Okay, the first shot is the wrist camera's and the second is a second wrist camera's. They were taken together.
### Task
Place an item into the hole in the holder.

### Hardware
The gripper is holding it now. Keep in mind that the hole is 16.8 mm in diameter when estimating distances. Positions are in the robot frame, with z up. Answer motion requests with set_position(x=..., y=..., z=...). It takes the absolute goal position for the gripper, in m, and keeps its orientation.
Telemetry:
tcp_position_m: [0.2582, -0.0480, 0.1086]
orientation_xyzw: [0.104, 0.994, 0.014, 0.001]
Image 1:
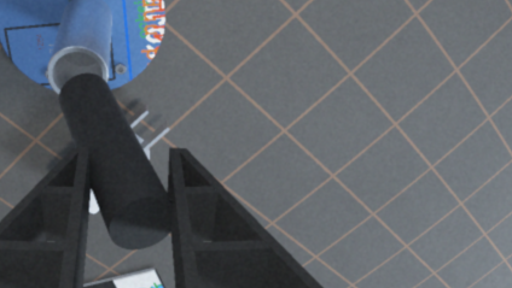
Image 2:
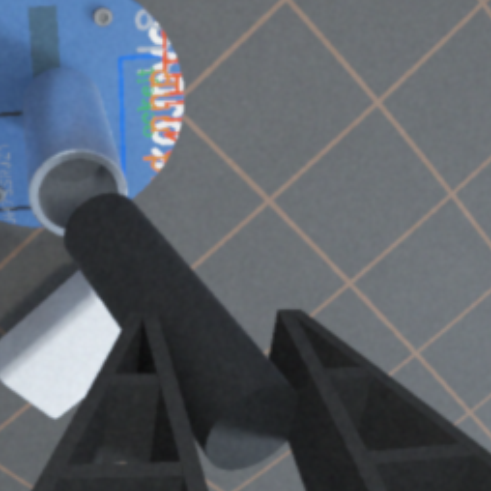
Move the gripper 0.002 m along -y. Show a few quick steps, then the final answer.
Now at [0.2582, -0.0480, 0.1086]
Move by [0.0000, -0.0020, 0.0000]
x: 0.2582 + 0.0000 = 0.2582
y: -0.0480 - 0.0020 = -0.0500
z: 0.1086 + 0.0000 = 0.1086
Answer: set_position(x=0.2582, y=-0.0500, z=0.1086)

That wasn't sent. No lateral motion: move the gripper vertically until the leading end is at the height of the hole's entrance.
set_position(x=0.2582, y=-0.0480, z=0.0932)

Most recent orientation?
[0.104, 0.994, 0.014, 0.001]
